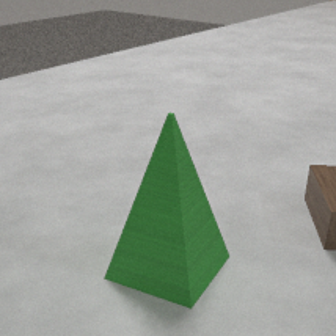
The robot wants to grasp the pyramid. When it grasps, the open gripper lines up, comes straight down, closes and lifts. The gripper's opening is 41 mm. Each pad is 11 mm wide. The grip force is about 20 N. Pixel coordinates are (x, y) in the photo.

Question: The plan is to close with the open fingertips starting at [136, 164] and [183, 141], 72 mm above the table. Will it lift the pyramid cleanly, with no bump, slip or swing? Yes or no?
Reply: Yes
